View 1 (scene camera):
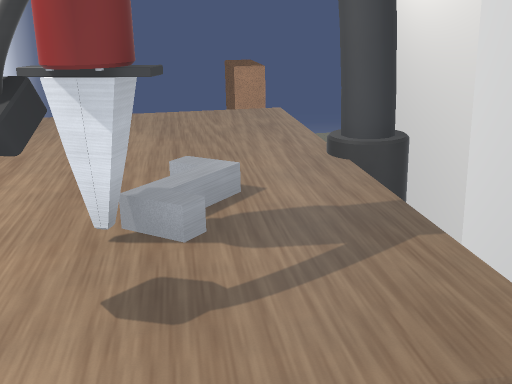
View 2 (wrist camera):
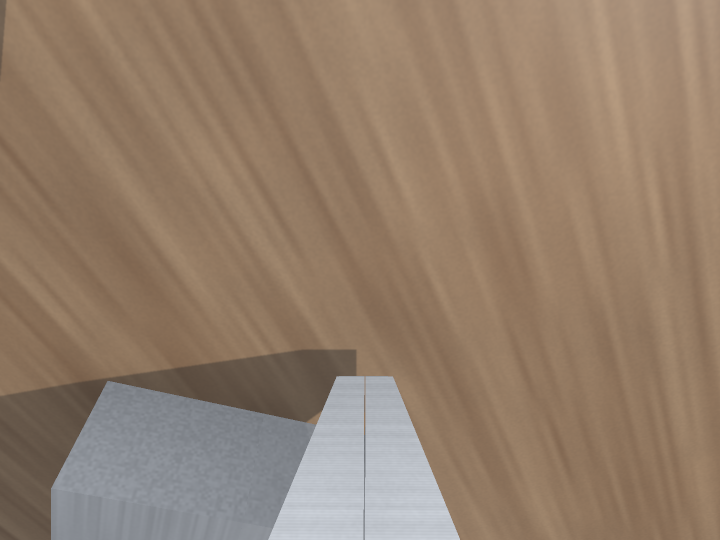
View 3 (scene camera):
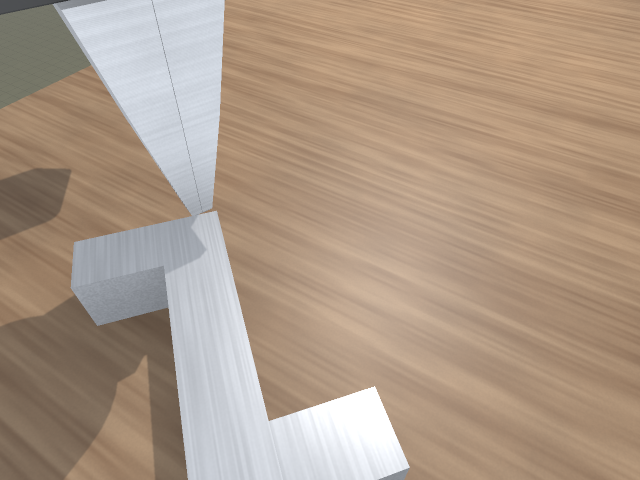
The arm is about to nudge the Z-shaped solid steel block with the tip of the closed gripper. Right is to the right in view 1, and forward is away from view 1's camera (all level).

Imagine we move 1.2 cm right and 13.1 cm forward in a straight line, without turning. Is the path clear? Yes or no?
No
